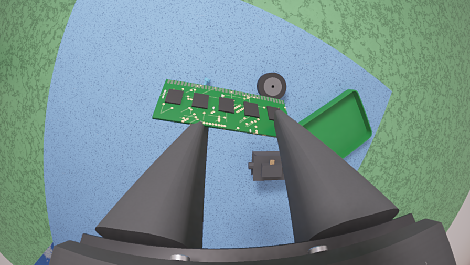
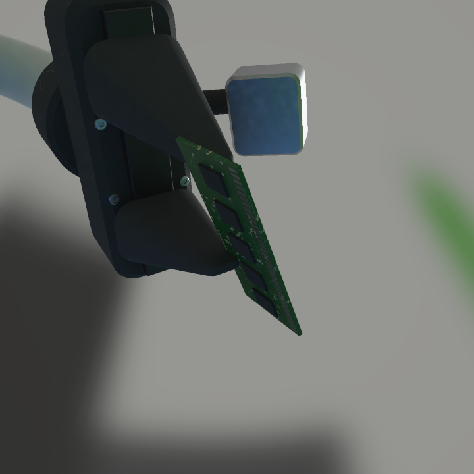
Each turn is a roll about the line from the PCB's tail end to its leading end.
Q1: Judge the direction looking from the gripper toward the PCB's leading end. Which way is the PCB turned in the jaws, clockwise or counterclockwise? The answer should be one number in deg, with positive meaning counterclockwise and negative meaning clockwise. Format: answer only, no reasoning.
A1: -18

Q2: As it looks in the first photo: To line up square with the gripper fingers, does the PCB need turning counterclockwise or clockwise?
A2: counterclockwise

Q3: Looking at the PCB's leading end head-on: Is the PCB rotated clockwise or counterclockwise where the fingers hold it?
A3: counterclockwise
